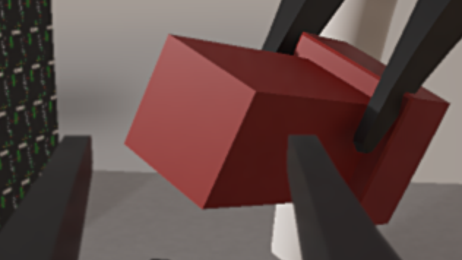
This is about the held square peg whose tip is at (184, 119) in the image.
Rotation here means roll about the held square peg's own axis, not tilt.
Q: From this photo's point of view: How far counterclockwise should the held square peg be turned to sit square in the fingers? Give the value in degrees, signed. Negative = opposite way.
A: 20
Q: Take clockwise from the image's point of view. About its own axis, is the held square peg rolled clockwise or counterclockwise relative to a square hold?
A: clockwise
